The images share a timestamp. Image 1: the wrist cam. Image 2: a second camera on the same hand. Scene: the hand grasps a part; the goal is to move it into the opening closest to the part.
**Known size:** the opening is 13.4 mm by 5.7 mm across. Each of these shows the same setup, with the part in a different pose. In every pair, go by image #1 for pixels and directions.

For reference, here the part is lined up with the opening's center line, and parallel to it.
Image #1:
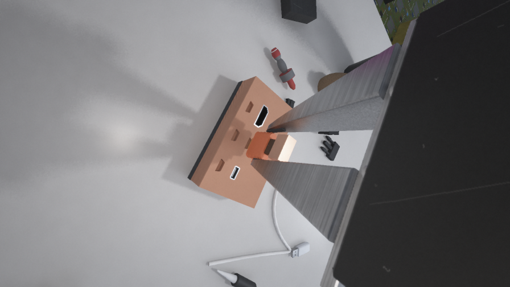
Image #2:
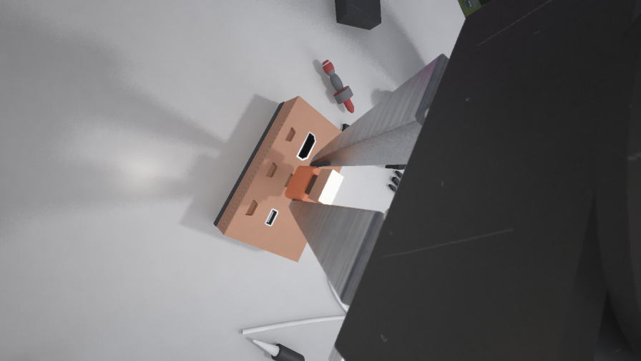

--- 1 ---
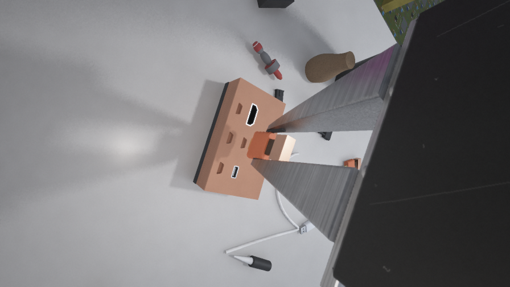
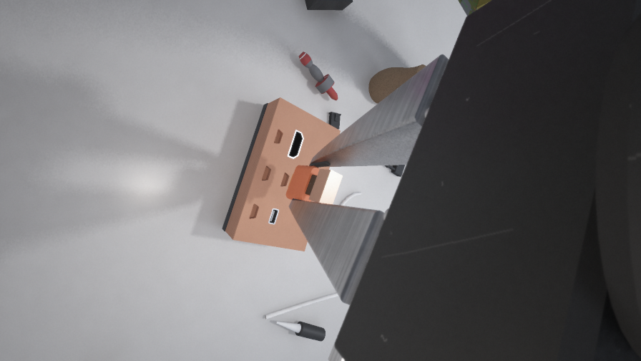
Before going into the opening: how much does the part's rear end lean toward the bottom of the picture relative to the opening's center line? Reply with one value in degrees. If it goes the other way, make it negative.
0.0
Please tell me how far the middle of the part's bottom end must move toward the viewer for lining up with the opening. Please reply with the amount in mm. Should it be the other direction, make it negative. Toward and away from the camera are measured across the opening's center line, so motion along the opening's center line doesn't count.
-2
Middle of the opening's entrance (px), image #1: (243, 143)
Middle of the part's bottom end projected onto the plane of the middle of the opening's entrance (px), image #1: (242, 143)
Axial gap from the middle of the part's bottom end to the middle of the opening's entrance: 20 mm

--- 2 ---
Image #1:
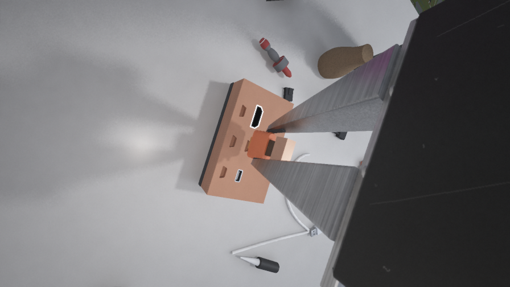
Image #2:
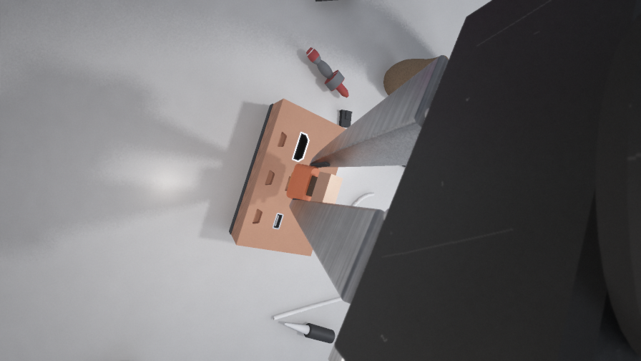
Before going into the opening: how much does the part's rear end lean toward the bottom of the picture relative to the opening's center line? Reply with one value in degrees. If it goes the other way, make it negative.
0.6
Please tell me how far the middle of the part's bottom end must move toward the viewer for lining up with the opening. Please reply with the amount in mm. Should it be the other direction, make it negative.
-3
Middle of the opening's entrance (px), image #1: (248, 146)
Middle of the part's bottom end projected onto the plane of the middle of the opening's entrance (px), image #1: (246, 141)
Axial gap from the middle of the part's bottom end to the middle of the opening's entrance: 11 mm

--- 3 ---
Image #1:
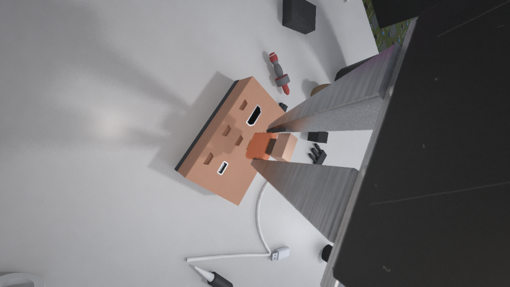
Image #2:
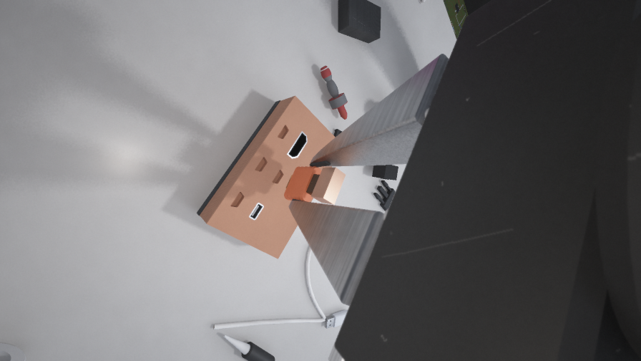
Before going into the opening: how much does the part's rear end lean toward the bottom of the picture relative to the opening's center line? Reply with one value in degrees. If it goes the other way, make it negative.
-4.9
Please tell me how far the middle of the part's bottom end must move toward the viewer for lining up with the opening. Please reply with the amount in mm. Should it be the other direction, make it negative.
5
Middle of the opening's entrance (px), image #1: (239, 141)
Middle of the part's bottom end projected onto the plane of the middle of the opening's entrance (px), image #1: (242, 144)
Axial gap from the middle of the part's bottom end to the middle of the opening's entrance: 14 mm
